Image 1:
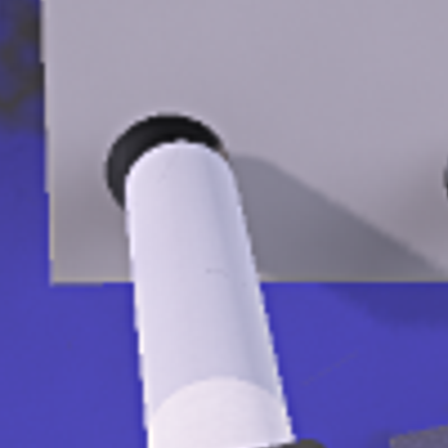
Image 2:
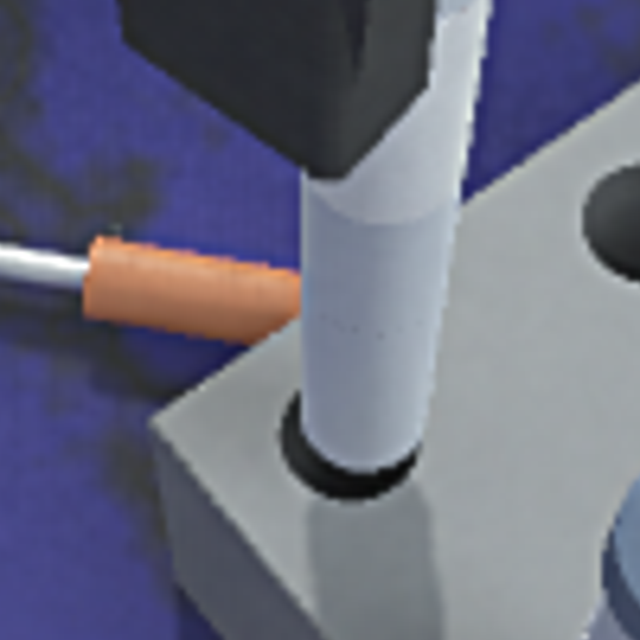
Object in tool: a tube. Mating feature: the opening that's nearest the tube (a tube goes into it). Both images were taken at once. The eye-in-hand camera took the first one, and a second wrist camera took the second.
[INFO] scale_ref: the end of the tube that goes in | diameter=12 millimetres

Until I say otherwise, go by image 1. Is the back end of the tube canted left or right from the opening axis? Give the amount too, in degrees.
0°
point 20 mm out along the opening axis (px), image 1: (180, 255)
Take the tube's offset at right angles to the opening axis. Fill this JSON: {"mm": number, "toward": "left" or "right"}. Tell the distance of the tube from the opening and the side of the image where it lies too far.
{"mm": 1, "toward": "right"}
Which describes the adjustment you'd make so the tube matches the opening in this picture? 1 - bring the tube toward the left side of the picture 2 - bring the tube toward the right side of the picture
1
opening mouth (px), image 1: (167, 170)
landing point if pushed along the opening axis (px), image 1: (176, 165)
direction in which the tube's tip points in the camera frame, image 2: [-0.02, 0.33, 0.94]
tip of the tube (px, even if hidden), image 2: (363, 415)
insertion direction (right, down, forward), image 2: [-0.02, 0.33, 0.94]
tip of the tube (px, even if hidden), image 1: (179, 187)
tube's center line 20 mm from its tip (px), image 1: (194, 277)
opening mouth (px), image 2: (350, 435)
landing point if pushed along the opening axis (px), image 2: (361, 438)
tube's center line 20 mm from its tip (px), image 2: (370, 320)
